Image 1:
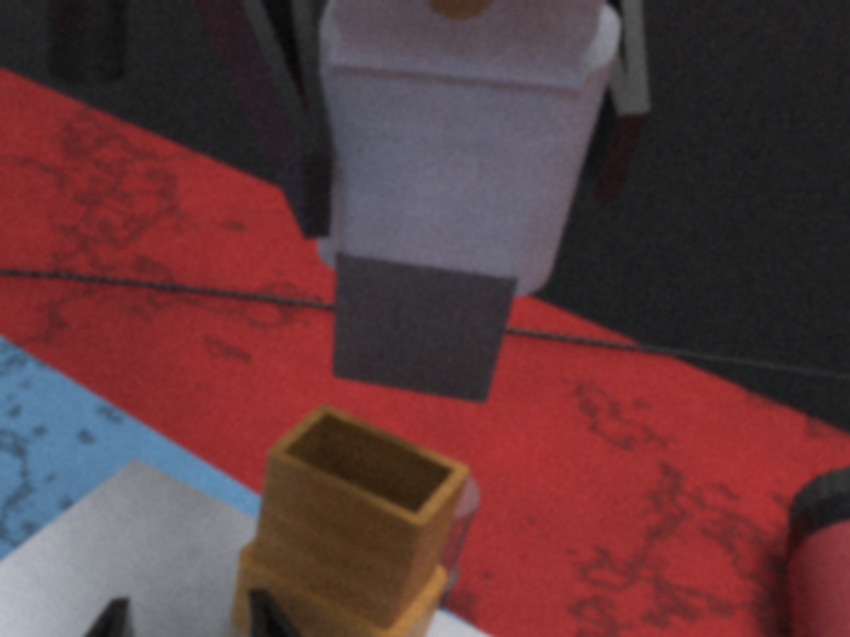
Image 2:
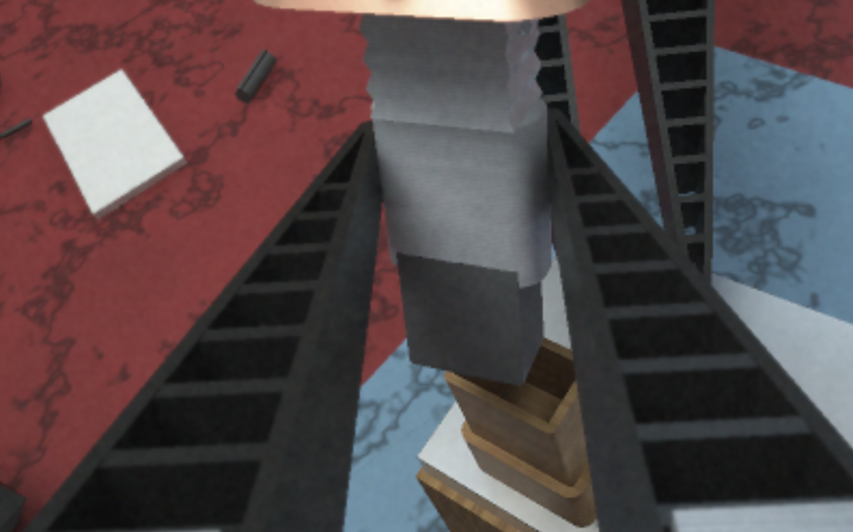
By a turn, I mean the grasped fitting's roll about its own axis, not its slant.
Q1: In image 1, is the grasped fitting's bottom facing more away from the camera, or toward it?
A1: away
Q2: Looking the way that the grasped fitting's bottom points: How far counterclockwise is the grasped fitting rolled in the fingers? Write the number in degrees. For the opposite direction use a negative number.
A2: -21
